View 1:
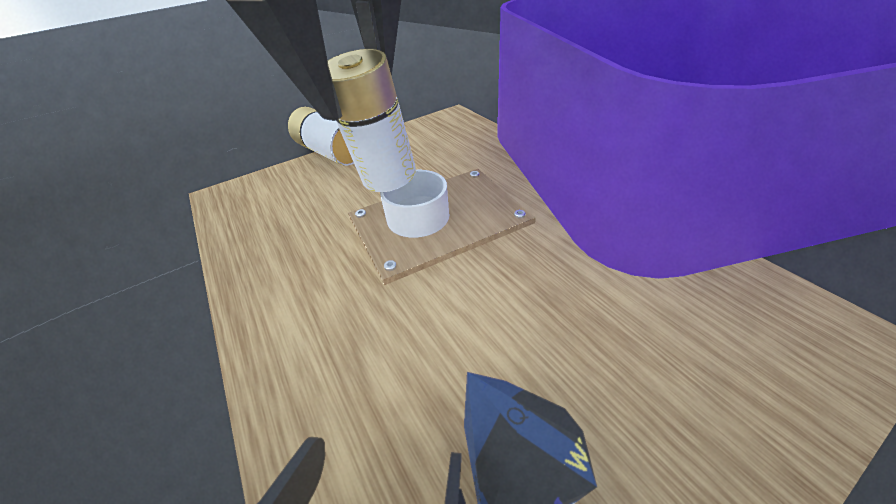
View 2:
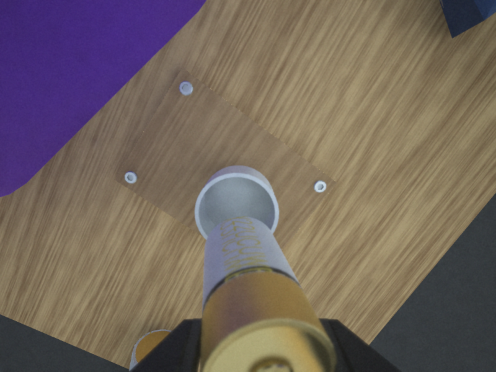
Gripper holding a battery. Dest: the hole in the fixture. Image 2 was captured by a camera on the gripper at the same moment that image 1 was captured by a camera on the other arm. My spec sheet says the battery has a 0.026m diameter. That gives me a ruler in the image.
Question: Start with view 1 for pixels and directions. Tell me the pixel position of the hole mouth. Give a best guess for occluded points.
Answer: (413, 187)

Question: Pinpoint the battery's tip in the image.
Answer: (389, 174)

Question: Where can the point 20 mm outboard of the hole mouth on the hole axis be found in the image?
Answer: (406, 147)

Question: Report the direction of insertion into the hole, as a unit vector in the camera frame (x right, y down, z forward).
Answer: [0.07, 0.72, 0.69]

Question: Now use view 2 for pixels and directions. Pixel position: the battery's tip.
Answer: (240, 249)

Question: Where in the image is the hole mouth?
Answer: (236, 214)

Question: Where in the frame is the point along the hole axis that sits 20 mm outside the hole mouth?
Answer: (234, 236)

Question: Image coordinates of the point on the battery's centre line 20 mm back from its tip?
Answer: (248, 282)

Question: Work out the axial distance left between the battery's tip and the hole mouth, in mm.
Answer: 5.3

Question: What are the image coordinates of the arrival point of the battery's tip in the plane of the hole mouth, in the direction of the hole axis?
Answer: (240, 242)

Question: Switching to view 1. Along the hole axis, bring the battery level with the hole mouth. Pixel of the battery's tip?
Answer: (391, 183)

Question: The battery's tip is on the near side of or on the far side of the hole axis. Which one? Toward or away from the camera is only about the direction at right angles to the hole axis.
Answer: Far side

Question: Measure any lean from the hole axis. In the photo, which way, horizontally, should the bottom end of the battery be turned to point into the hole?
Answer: Left

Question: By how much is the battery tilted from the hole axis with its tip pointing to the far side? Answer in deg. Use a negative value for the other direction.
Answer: 5

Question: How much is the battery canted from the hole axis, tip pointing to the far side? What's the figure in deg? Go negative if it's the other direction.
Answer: 5
